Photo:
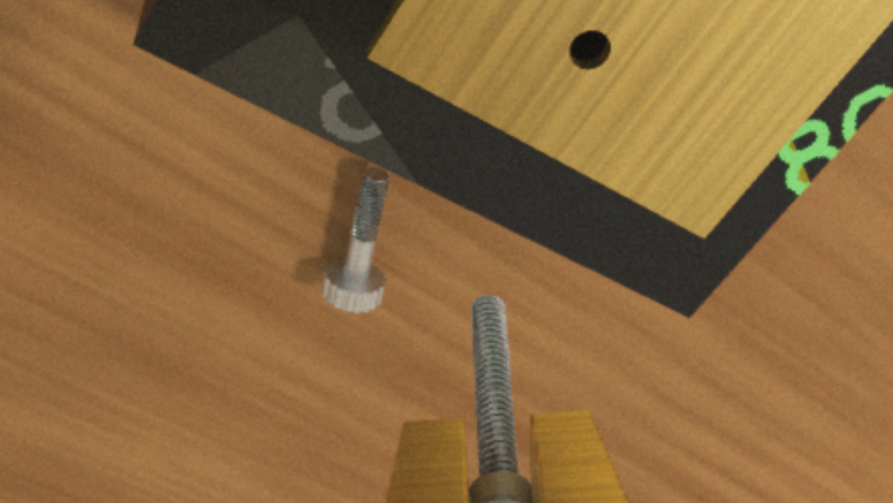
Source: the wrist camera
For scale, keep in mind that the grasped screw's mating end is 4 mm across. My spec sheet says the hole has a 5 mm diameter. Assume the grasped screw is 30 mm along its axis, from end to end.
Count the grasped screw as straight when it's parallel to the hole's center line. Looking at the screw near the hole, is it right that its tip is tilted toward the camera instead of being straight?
Yes
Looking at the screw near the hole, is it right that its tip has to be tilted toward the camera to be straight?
No
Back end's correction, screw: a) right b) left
a
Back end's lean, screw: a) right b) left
b
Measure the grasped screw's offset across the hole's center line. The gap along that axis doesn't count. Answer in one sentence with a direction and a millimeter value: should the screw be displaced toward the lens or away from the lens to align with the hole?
It should be displaced 17.5 mm toward the lens.
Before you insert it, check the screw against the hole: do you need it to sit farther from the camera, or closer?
Closer
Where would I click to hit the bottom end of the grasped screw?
[487, 306]
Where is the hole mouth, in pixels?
[590, 50]
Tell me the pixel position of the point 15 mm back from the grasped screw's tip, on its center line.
[494, 404]
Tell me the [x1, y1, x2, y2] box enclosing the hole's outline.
[569, 30, 611, 69]
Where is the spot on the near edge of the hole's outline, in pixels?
[585, 31]
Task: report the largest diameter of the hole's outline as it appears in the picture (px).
43
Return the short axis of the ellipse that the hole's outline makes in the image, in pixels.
38
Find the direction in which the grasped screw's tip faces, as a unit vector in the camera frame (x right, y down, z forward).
[-0.08, -0.68, 0.73]
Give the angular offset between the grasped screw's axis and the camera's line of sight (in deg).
43
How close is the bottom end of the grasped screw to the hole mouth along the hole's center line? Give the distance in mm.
18.6 mm
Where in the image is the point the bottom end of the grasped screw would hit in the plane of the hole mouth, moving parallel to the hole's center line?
[470, 217]
